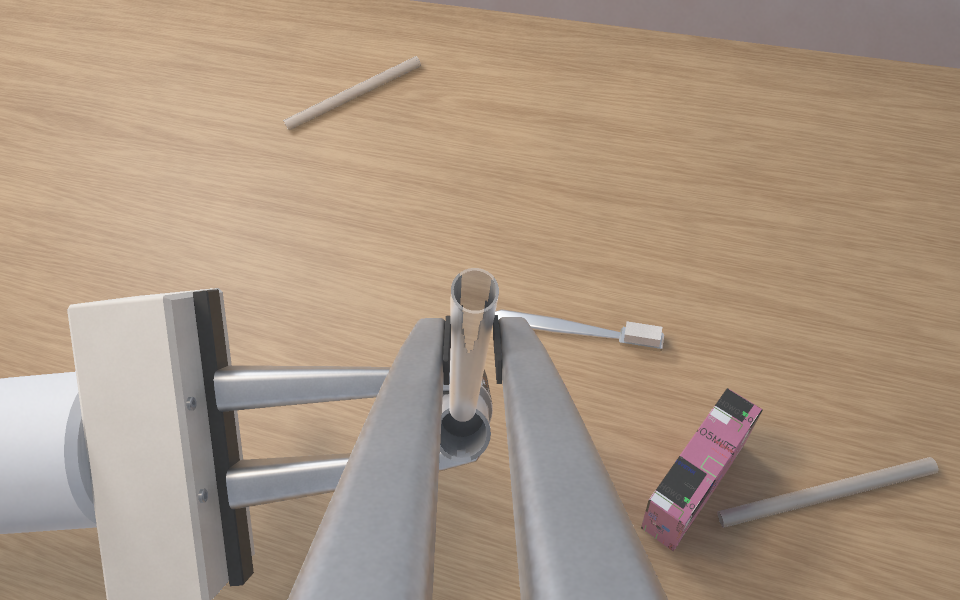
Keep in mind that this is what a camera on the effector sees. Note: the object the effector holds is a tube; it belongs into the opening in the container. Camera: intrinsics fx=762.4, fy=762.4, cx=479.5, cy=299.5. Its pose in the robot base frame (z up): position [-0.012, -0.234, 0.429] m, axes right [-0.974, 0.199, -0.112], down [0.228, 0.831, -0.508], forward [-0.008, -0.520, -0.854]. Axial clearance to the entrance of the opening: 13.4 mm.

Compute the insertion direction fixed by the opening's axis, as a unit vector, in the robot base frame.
[0.00, -0.57, -0.82]
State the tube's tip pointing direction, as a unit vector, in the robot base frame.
[0.10, -0.24, -0.97]
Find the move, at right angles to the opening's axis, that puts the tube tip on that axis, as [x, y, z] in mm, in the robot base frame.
[2.8, 9.1, -6.3]
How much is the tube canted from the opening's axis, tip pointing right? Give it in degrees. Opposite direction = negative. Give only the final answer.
-1.1
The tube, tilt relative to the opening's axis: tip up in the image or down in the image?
down
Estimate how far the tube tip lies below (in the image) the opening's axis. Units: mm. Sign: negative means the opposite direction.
-11.4
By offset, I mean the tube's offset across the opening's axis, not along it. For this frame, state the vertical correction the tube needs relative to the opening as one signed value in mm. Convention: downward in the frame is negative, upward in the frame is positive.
-11.4 mm
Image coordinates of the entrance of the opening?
x=462, y=433
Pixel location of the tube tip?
x=462, y=408
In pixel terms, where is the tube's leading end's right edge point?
x=476, y=408
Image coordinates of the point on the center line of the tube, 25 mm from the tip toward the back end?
x=464, y=392
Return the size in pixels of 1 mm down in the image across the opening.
2.9
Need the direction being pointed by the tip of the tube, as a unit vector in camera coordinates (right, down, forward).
[-0.04, 0.32, 0.95]
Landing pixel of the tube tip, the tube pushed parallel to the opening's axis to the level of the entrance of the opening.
x=462, y=400
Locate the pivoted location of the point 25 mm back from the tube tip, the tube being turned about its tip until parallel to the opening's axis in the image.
x=462, y=425
